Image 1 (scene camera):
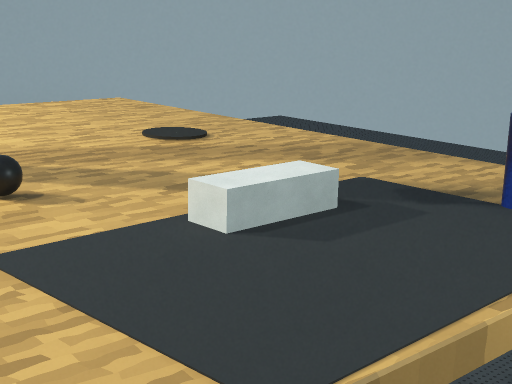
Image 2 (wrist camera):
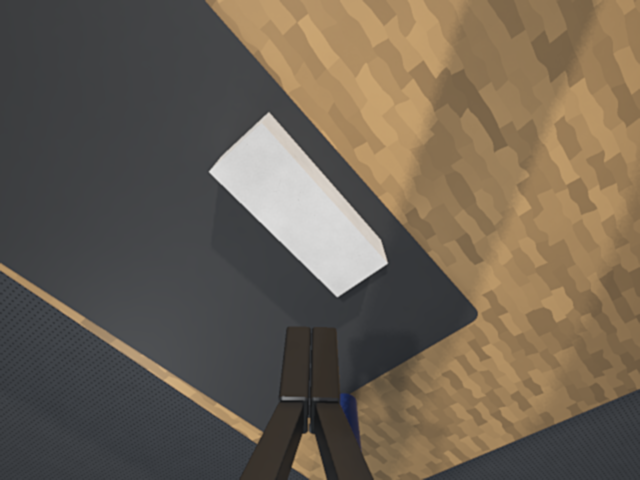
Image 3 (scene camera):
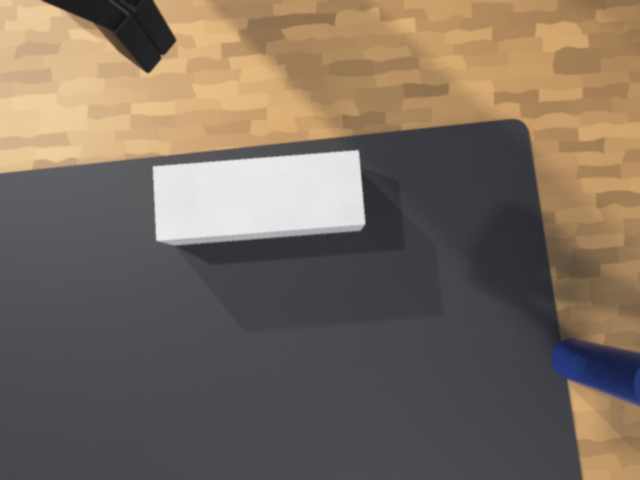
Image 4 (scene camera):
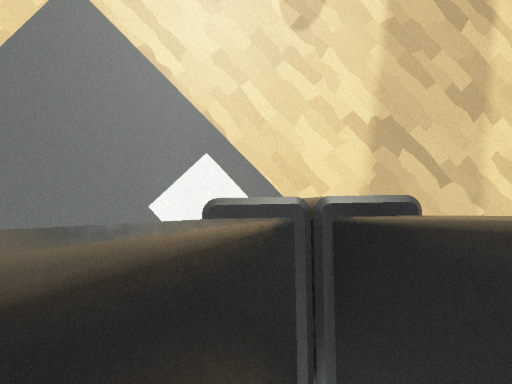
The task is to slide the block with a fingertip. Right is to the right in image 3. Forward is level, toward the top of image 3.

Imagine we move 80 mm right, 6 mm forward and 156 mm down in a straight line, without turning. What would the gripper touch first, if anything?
The block
